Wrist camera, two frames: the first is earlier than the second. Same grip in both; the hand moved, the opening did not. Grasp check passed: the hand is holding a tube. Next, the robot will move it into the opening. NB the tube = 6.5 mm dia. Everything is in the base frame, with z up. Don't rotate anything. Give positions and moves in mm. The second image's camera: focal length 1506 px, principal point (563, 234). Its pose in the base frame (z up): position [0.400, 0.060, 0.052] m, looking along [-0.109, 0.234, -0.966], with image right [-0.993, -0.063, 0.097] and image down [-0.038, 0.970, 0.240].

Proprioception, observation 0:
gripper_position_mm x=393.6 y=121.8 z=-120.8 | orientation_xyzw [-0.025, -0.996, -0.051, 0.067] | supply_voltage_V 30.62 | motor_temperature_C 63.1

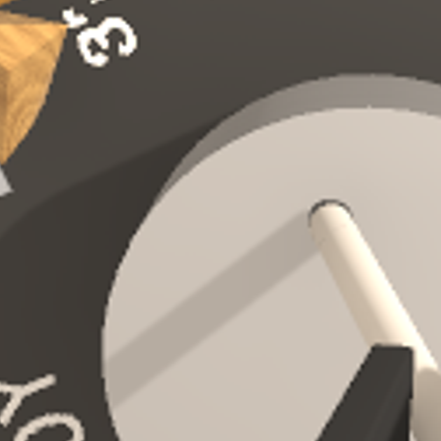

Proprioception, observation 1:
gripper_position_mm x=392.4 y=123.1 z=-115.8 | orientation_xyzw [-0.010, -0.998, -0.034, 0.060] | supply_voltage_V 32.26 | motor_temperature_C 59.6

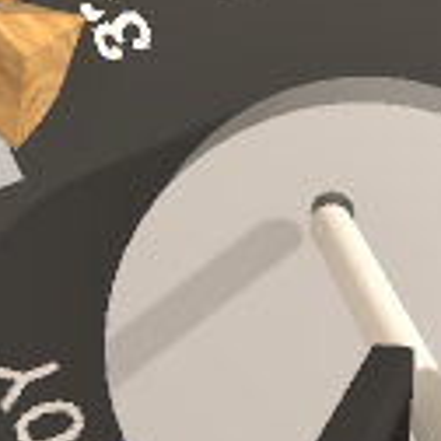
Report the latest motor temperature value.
59.6 C

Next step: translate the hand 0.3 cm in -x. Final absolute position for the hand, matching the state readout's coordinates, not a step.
x=389.4 y=123.1 z=-115.8

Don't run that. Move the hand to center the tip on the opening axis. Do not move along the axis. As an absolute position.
x=392.5 y=123.1 z=-115.8

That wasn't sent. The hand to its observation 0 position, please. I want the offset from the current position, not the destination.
x=1.2 y=-1.3 z=-5.0
